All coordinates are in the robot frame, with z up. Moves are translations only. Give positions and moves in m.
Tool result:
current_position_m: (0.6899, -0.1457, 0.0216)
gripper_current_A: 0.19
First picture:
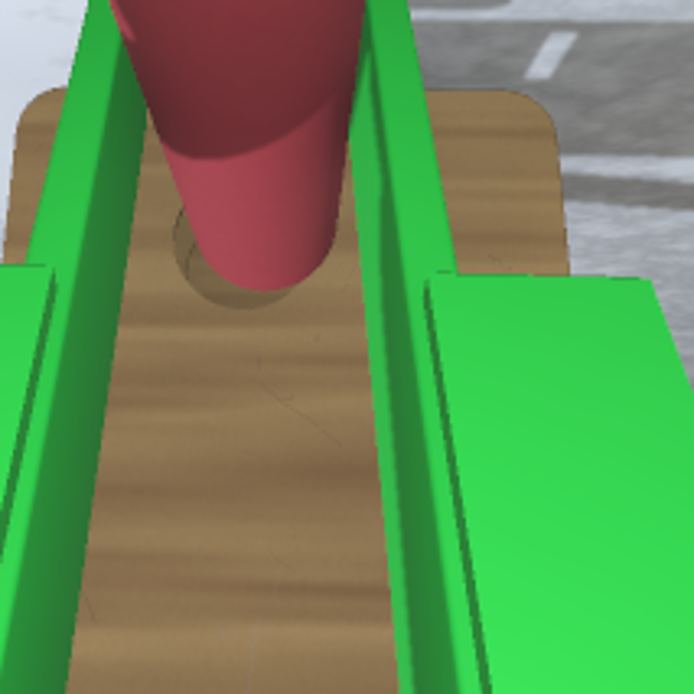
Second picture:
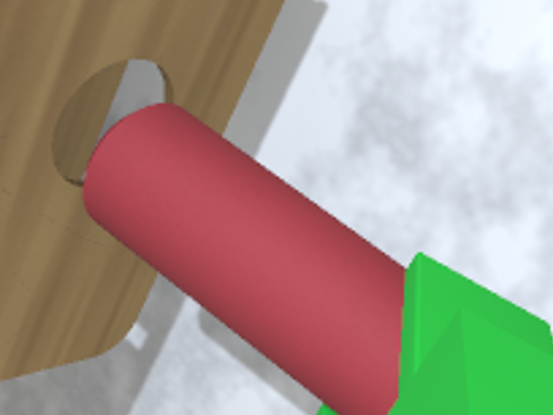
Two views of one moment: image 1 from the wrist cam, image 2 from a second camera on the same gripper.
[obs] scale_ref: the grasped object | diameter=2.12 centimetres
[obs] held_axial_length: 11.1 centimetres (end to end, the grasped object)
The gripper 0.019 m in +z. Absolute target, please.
(0.6899, -0.1457, 0.0406)
